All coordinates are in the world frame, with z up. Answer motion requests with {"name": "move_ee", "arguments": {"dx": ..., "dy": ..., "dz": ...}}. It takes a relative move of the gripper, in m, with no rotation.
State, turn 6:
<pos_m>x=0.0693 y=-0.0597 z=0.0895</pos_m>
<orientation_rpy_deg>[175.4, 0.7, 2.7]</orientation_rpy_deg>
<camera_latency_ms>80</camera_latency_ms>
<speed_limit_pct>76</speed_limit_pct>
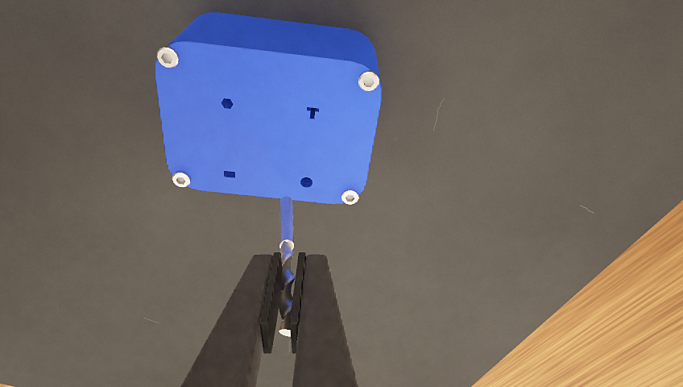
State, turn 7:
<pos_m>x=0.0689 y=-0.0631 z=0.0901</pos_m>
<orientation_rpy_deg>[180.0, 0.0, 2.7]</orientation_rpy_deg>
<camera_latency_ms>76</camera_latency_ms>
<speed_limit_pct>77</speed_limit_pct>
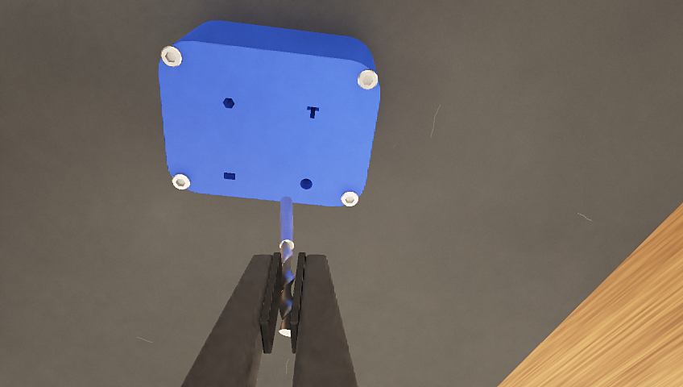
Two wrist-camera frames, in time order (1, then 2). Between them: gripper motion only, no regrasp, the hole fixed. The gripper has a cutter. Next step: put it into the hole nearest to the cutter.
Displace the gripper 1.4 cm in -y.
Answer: {"name": "move_ee", "arguments": {"dx": 0.0000, "dy": -0.0140, "dz": 0.0000}}
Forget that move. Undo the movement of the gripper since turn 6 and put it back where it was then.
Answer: {"name": "move_ee", "arguments": {"dx": 0.0004, "dy": 0.0034, "dz": -0.0006}}
